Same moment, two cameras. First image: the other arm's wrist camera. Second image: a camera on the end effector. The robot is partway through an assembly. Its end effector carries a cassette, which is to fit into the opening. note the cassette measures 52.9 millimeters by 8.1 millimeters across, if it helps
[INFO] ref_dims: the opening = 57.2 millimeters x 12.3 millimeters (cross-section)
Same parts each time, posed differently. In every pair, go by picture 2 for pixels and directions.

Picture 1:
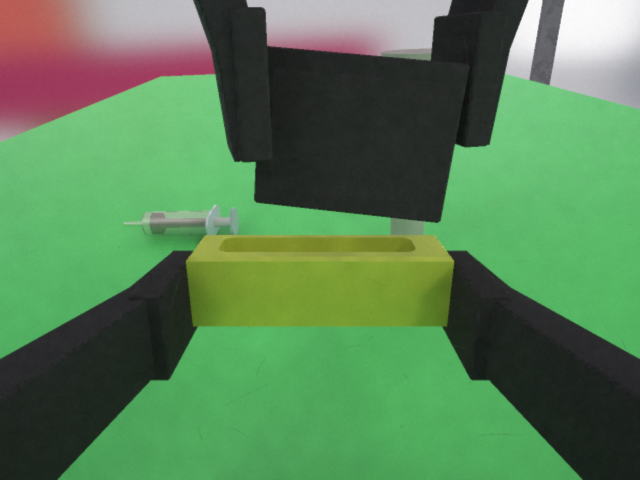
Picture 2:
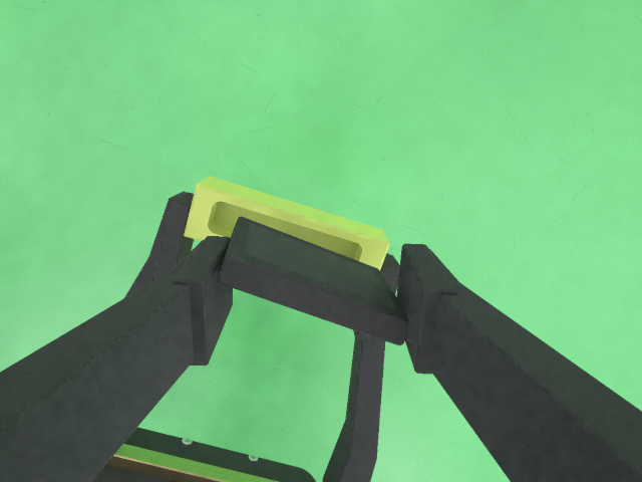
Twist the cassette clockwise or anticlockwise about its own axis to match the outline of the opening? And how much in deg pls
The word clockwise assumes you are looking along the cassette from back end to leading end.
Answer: 6° anticlockwise

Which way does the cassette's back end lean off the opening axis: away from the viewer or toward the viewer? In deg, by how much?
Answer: 1° away

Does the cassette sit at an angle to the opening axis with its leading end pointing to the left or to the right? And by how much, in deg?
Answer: 5° left

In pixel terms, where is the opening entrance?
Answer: (285, 238)

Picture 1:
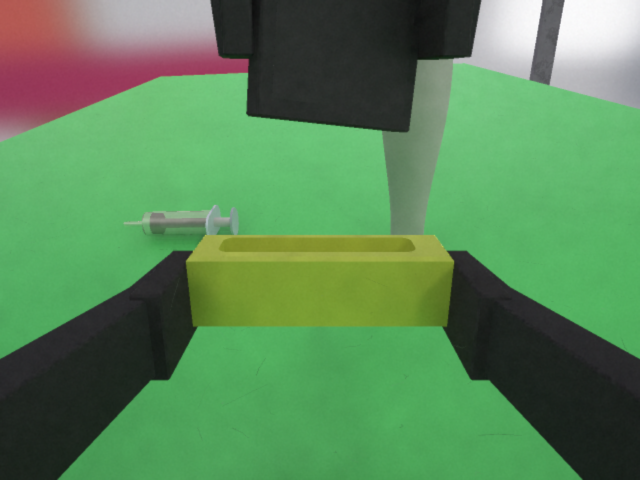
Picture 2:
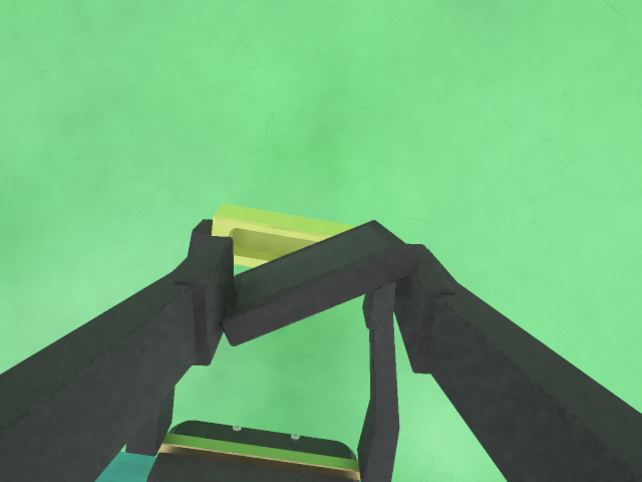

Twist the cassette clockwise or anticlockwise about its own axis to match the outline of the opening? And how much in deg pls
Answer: 31° clockwise

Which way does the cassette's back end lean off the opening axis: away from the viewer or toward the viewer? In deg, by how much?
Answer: 7° toward

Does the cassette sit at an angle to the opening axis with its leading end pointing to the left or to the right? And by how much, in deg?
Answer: 5° left

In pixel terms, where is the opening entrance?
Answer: (295, 251)
